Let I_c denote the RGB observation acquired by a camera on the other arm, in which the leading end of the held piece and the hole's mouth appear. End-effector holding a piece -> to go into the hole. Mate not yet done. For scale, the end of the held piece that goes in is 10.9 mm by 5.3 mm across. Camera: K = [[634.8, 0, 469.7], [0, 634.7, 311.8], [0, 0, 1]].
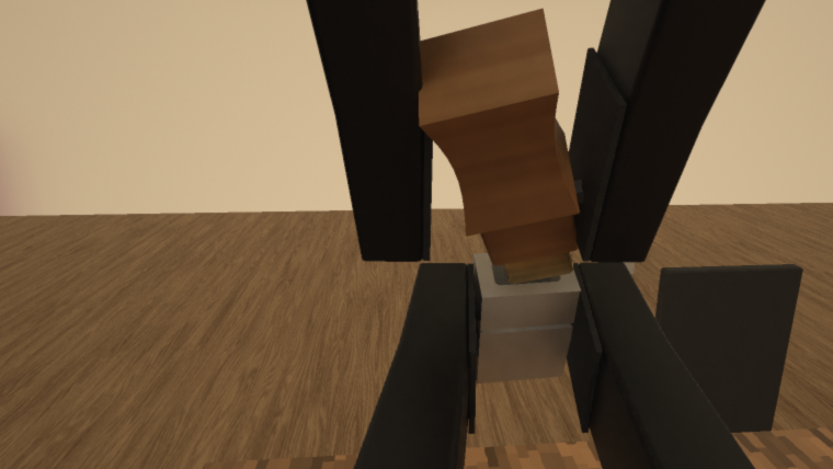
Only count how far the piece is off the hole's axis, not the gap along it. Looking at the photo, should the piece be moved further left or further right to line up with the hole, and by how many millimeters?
Further left, 2.2 mm

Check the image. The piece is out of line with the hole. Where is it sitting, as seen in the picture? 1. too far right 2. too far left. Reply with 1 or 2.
1

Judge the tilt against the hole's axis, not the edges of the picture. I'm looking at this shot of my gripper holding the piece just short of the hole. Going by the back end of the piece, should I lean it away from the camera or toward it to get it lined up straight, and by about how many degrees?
Away from the camera, 15°

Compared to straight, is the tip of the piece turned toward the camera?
No

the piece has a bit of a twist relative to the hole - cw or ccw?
cw

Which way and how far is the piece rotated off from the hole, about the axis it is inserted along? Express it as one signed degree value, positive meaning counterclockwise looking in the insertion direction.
-6°

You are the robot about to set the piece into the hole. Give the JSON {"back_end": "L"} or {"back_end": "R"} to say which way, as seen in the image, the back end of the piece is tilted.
{"back_end": "L"}

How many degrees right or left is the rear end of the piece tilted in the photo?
14° left.

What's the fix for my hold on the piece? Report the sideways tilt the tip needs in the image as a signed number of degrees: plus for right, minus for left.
-14°
